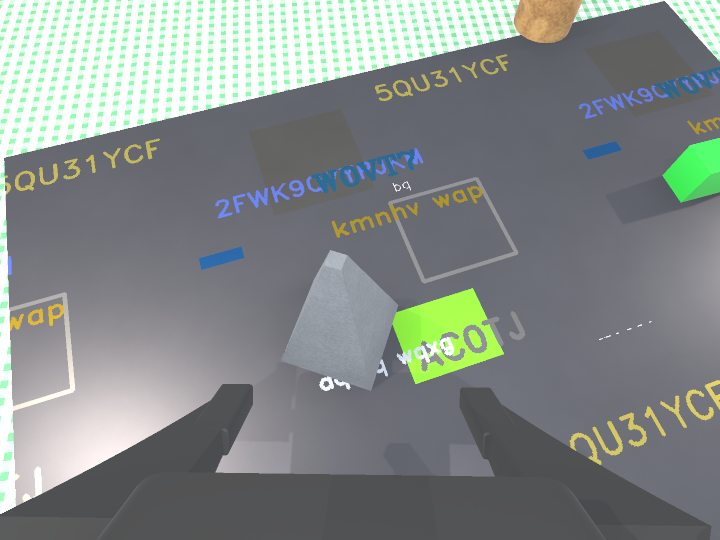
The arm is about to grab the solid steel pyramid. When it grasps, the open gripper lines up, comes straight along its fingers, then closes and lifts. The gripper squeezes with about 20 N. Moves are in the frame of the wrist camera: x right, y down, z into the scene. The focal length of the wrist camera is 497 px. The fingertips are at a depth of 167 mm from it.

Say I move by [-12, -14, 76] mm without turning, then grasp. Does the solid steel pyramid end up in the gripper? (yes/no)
no

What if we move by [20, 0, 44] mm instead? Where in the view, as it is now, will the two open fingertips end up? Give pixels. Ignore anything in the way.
[321, 368] and [484, 371]

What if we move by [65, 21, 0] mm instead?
[448, 458] and [654, 461]

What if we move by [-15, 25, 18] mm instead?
[222, 449] and [408, 452]

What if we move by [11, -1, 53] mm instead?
[304, 361] and [461, 364]

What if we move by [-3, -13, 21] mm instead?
[257, 345] and [439, 347]

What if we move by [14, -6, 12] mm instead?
[298, 368] and [491, 371]

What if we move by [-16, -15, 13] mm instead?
[215, 345] and [406, 348]

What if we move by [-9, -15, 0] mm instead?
[227, 350] and [433, 353]
